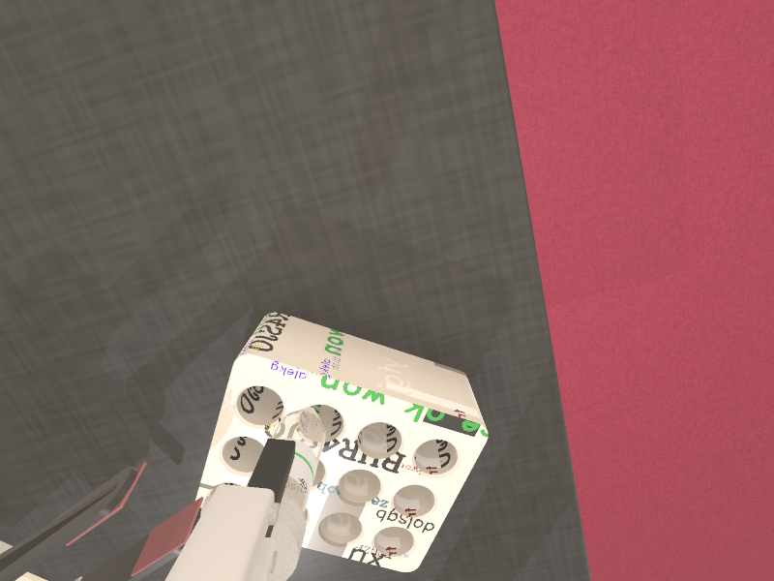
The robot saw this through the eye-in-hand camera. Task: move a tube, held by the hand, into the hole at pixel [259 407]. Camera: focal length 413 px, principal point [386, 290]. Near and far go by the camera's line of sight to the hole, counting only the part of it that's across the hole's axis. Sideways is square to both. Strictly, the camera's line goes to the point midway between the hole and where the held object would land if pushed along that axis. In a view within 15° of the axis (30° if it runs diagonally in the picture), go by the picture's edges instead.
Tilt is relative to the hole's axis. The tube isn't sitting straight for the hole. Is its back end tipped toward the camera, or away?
Toward
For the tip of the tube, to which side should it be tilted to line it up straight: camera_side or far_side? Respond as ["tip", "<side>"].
["tip", "camera_side"]
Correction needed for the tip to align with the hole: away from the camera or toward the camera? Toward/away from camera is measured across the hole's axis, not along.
Away
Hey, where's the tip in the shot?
[309, 412]
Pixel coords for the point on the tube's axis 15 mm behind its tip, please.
[303, 428]
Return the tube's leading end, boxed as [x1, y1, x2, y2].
[304, 406, 315, 417]
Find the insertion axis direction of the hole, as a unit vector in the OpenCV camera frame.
[-0.02, -0.33, 0.94]
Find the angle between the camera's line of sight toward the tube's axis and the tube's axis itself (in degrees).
29.6
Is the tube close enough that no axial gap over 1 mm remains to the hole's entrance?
No
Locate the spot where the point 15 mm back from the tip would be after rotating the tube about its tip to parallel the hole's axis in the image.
[304, 432]
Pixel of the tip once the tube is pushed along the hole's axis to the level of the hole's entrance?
[315, 390]
